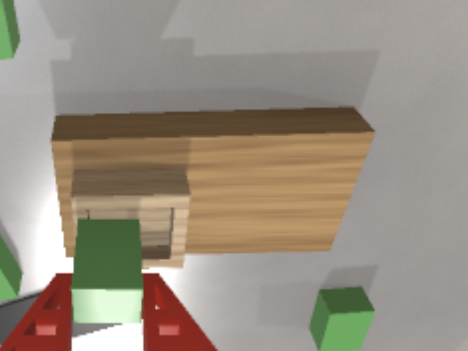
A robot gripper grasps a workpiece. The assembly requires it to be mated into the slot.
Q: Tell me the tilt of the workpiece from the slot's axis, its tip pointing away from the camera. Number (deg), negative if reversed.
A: 0

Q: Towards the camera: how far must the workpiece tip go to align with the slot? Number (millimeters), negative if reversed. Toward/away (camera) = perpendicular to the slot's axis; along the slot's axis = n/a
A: -0.4

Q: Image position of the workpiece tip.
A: (108, 236)

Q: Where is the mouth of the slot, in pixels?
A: (130, 235)

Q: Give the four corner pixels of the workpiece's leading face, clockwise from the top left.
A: (78, 218), (139, 218), (137, 252), (79, 252)

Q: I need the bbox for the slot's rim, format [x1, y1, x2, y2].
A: [86, 207, 174, 261]

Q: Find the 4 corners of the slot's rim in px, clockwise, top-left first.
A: (86, 209), (174, 207), (170, 259), (90, 261)

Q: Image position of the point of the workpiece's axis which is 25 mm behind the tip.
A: (107, 300)

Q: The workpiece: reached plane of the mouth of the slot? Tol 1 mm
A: yes

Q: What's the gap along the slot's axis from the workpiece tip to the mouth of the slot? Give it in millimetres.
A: 0.3 mm

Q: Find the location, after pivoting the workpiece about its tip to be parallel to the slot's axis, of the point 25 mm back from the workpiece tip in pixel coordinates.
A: (108, 300)

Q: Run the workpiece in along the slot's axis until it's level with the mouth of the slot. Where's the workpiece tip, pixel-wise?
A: (108, 235)
